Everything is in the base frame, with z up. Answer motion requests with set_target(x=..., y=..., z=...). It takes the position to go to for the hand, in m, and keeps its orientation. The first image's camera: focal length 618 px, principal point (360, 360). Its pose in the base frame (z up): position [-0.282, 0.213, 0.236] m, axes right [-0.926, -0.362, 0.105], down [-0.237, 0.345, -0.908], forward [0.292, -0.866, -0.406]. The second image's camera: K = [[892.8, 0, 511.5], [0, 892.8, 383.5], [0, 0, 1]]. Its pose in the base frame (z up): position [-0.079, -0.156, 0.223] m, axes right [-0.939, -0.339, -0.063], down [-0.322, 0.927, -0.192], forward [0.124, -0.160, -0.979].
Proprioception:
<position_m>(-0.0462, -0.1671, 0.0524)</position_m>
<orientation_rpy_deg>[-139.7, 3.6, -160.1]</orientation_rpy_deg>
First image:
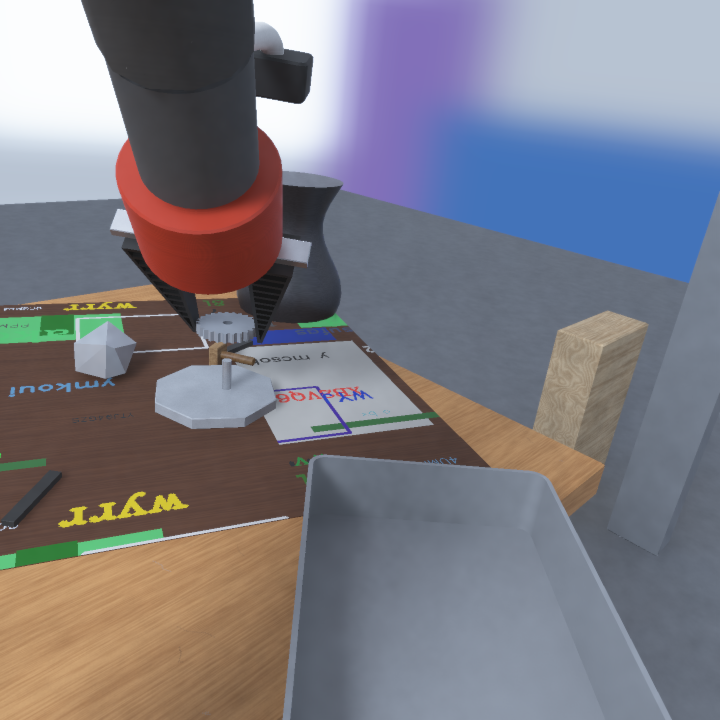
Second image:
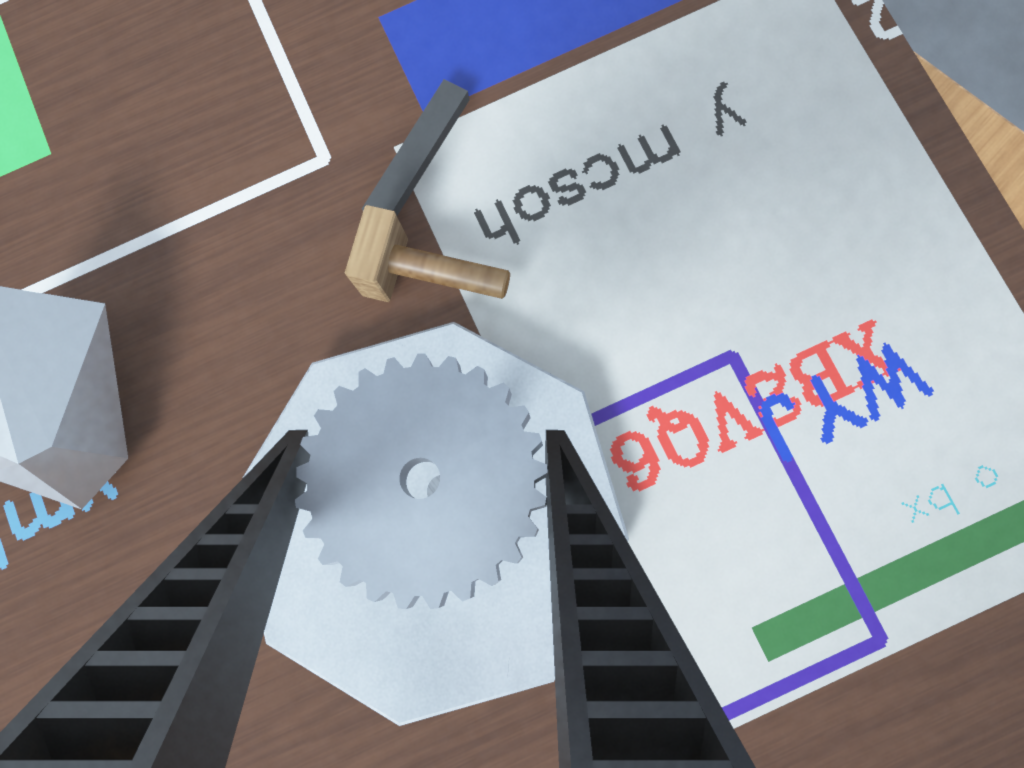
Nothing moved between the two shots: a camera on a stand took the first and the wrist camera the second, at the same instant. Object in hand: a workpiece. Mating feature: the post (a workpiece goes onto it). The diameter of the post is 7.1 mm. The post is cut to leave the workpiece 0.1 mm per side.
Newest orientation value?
[-139.7, 3.6, -160.1]
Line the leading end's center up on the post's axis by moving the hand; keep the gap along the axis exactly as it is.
set_target(x=-0.0462, y=-0.1671, z=0.0524)
